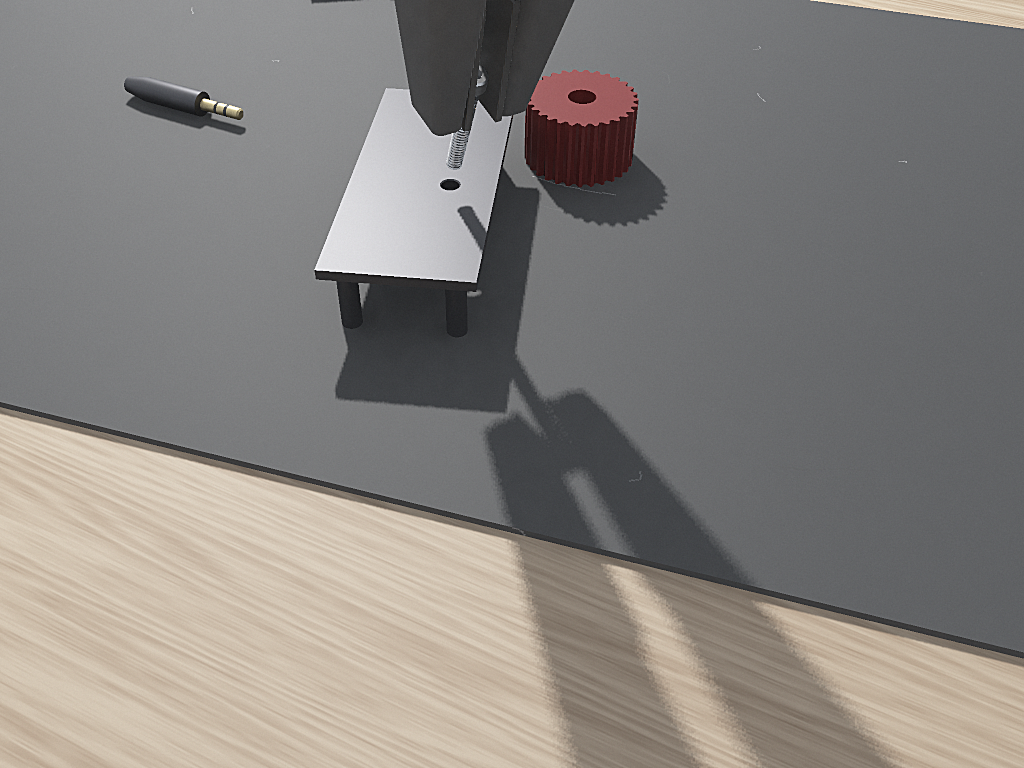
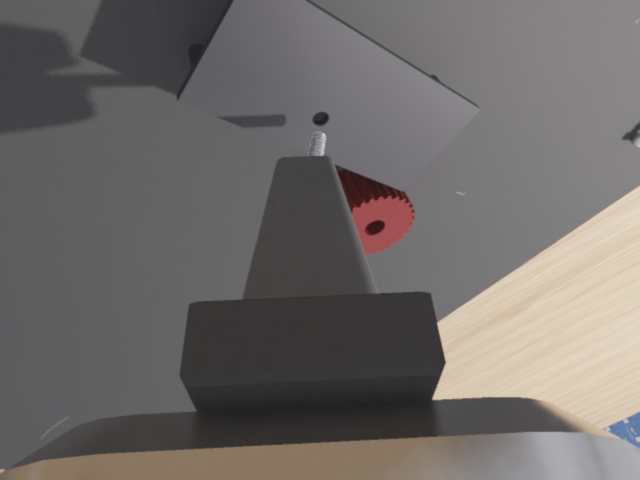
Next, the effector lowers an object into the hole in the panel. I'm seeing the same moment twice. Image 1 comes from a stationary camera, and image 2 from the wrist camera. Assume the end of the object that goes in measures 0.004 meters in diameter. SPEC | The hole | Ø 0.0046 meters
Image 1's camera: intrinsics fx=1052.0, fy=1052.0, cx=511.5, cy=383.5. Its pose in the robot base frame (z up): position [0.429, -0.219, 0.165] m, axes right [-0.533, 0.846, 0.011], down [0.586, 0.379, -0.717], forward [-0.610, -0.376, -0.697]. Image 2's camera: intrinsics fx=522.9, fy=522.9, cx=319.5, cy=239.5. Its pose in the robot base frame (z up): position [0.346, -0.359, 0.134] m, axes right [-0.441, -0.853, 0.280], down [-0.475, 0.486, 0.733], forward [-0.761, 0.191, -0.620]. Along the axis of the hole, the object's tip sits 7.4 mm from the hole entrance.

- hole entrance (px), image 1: [450, 184]
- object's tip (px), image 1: [453, 163]
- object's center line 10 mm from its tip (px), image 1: [460, 137]
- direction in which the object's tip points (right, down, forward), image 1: [-0.19, 0.43, 0.88]
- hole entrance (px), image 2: [320, 119]
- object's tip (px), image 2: [318, 137]
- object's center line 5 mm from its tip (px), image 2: [316, 149]
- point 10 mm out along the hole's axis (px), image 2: [331, 141]
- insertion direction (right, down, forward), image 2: [-0.28, -0.73, 0.62]
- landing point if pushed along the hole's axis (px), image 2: [311, 120]
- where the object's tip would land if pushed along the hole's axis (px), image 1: [454, 190]
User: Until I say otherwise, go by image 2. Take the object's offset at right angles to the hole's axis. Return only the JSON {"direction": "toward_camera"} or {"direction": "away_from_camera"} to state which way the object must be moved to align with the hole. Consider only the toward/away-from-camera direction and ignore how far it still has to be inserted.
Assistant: {"direction": "away_from_camera"}
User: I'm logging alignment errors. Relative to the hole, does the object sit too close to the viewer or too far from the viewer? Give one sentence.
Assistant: It sits too close to the viewer.
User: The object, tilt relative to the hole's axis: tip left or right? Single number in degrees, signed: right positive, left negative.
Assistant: 20
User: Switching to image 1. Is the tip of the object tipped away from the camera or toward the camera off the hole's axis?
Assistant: away
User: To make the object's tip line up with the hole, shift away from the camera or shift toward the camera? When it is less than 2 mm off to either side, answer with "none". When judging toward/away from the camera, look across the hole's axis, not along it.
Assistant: away
